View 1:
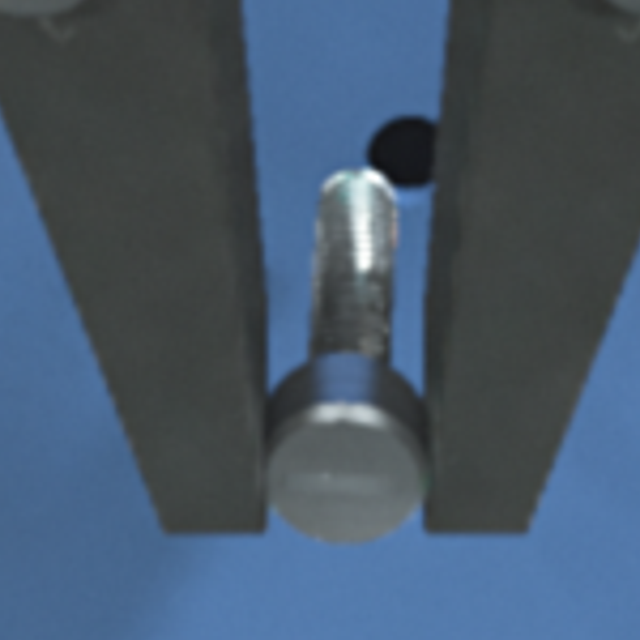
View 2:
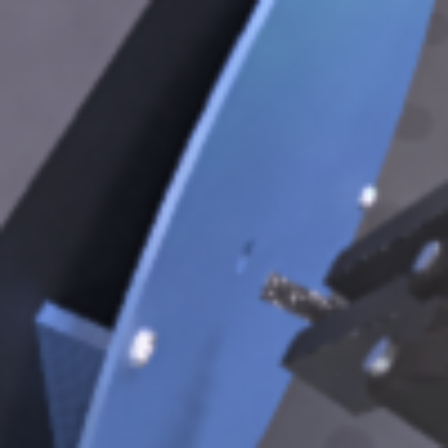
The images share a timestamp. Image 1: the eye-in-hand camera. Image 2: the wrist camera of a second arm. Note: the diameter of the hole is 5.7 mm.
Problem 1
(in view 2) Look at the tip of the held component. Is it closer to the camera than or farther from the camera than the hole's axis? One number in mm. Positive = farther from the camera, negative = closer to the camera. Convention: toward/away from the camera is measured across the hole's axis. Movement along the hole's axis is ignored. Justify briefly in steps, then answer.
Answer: View 2: leading end at (266, 285), hole at (244, 256)
View 1: leading end at (357, 207), hole at (409, 161)
Let g be the gap along the axis, d the offset away from view 2's camera, and s the offset downward in view 2
s ≈ 2.8 mm
In view 2 it looks 4.8 mm out along the axis: 0.98 g + 0.2 d = 4.8
In view 1 it looks 2.2 mm out along the axis: 0.53 g + 0.78 d + 0.33 s = 2.2
Solving: g = 5.3 mm, d = -2.0 mm
Answer: -2.0

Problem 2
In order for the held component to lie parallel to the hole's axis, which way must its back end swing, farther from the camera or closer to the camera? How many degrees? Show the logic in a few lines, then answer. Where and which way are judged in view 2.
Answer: If it were straight, the held component would be seen about 79° from end-on
It's seen about 79° from end-on
Its back end leans 79 - 79 = 0°
Answer: 0°

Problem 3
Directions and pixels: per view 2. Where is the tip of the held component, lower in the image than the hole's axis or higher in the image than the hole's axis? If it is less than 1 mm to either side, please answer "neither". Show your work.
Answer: Leading end at (266, 285), hole at (244, 256)
Gap along the axis ≈ 5.3 mm
Pushed straight in, it lands at (235, 272)
Its miss has a component of 17.6 px down in the image
Scale that way ≈ 6.41 px/mm
Offset = 17.6 / 6.41 = 2.7 mm
Answer: Lower
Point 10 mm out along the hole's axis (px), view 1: (412, 264)
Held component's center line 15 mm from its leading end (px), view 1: (348, 376)
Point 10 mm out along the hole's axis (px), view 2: (302, 281)
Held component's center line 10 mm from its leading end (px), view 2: (323, 312)
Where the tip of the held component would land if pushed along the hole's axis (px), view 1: (356, 153)
